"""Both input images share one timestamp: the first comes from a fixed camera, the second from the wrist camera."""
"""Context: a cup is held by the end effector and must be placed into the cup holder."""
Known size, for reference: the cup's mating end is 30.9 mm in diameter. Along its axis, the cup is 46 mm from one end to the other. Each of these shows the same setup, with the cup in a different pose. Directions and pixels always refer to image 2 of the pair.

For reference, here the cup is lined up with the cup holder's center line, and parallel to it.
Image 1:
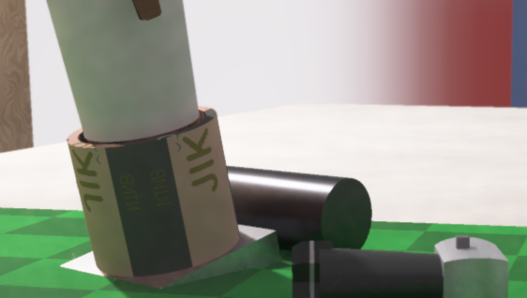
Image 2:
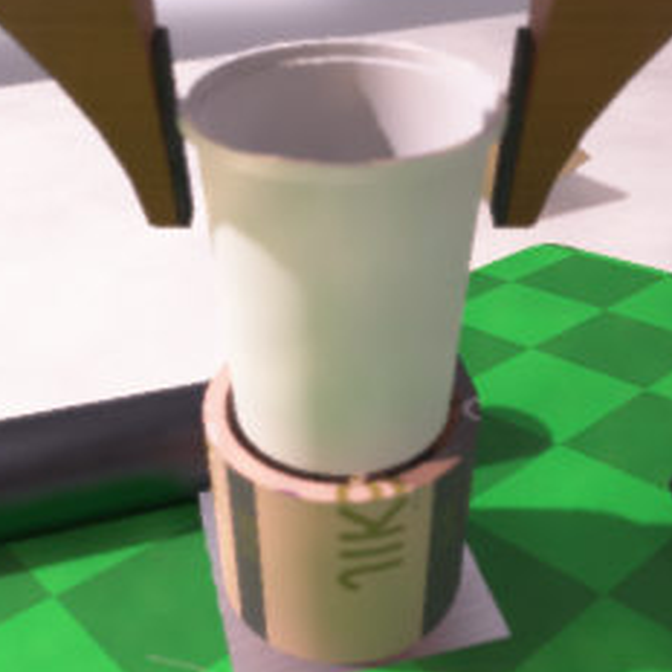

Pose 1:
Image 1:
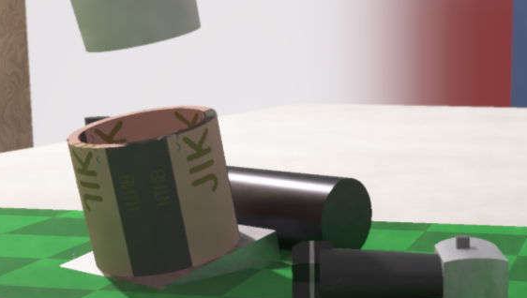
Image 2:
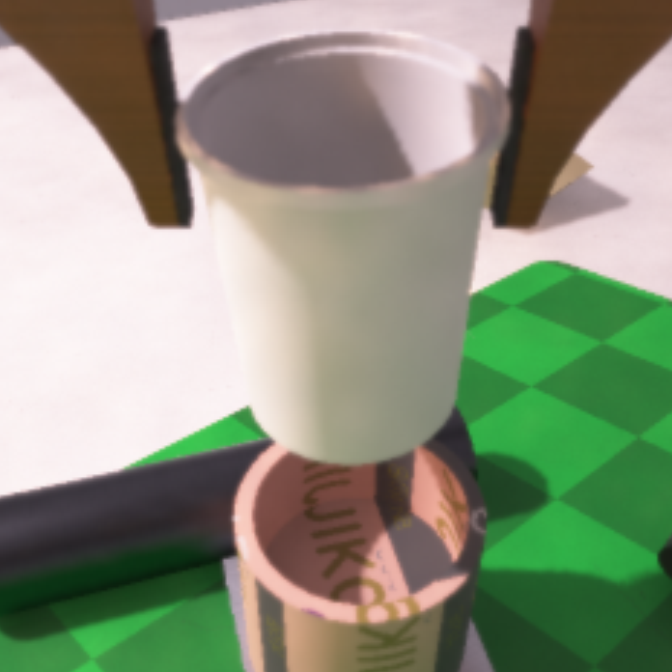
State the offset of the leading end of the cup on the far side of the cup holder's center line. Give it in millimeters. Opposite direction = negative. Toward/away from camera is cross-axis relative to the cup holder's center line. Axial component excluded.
6.1

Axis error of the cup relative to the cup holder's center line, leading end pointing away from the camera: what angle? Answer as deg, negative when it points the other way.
1
